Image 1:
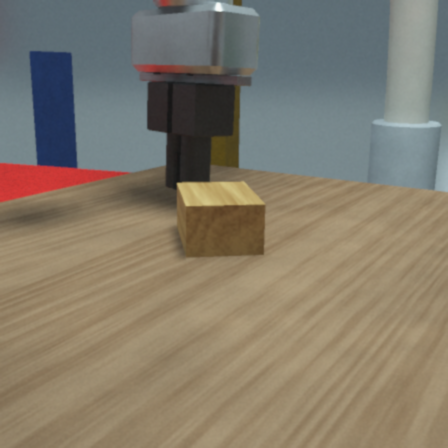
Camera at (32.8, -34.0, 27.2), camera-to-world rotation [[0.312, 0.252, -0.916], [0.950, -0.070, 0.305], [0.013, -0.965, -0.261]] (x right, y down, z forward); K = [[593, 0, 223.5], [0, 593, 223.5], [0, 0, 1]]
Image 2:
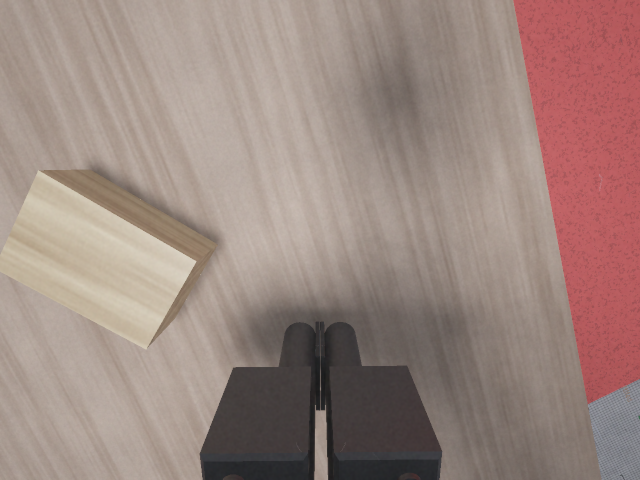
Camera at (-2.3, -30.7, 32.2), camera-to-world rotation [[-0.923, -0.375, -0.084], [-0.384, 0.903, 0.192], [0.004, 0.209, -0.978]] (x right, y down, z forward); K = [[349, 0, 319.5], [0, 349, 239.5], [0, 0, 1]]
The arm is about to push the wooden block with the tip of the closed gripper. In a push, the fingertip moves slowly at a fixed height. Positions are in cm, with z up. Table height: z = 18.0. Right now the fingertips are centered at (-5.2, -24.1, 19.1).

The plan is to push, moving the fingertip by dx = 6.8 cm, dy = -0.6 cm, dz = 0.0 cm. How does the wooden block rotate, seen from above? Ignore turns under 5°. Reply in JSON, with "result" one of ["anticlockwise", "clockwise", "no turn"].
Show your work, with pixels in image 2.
The push goes from (320, 345) to (164, 272).
In image 2, it goes mostly left.
The center of mass is at (116, 255).
The push's line passes through the center of mass.
Pushing left, through the center of mass, slides it with almost no turn.
Answer: {"result": "no turn"}
